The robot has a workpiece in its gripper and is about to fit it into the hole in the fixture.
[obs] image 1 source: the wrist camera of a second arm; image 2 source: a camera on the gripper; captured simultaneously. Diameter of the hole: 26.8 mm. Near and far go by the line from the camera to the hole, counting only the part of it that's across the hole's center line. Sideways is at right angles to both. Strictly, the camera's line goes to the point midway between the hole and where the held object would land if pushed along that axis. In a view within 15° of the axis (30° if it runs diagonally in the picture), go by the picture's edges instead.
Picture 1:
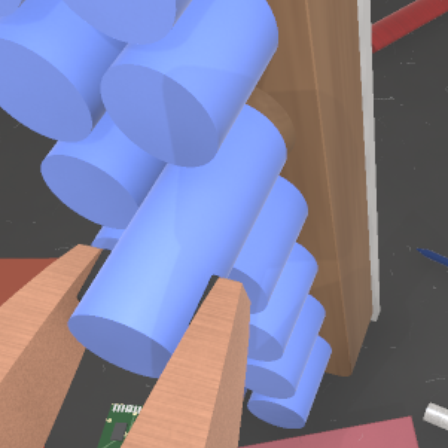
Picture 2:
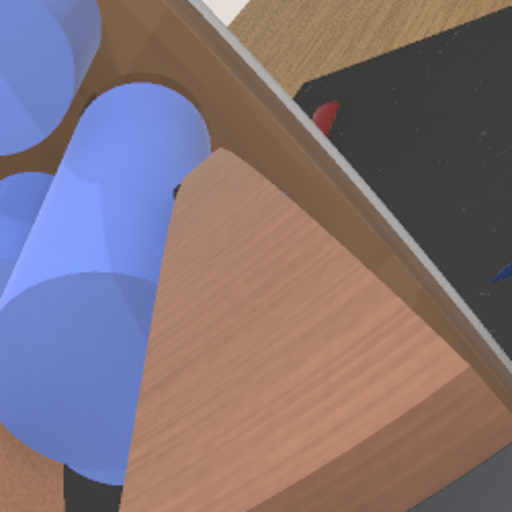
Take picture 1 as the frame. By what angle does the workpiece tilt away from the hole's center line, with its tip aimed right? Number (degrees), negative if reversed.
0
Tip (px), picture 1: (242, 139)
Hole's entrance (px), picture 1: (251, 123)
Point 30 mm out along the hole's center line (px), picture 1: (210, 196)
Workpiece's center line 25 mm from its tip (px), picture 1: (207, 201)
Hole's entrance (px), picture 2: (143, 137)
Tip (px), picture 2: (141, 149)
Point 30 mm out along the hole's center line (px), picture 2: (134, 196)
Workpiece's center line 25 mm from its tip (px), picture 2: (133, 201)
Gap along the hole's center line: 7 mm
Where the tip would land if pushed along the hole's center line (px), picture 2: (143, 137)
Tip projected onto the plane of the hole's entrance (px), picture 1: (251, 123)
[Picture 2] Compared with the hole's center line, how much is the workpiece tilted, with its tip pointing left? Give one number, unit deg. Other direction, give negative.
0
